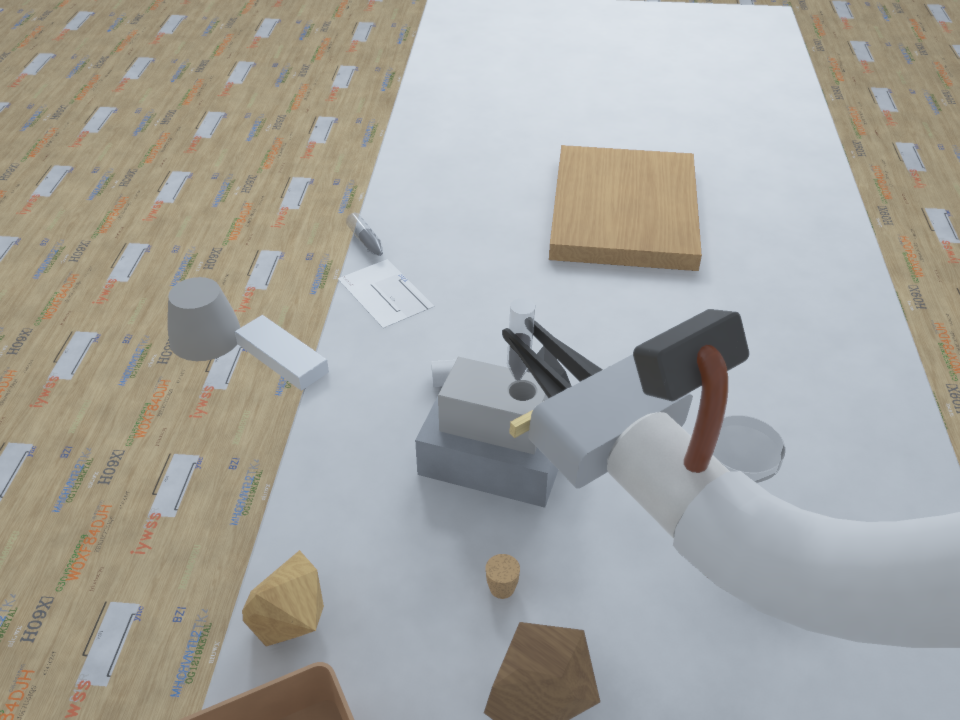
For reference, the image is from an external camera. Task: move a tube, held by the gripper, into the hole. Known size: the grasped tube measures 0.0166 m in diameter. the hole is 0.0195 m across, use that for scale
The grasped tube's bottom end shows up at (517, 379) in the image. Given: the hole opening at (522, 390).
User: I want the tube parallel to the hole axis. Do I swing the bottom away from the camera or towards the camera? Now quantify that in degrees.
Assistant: Away, 1°
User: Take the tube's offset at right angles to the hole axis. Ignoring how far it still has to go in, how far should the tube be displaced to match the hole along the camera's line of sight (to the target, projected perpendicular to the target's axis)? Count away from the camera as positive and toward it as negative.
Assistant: +4 mm
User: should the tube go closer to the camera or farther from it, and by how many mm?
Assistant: farther from the camera, 4 mm
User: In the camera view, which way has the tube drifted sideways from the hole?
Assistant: To the left
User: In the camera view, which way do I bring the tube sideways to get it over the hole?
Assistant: To the right
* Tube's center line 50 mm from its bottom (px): (521, 324)
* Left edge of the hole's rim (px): (508, 389)
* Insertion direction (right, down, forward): [0.00, 0.73, 0.68]
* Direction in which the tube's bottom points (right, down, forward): [-0.03, 0.74, 0.67]
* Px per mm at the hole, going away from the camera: 1.0
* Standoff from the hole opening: 14 mm
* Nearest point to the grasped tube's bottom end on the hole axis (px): (523, 375)
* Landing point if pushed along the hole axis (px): (516, 393)
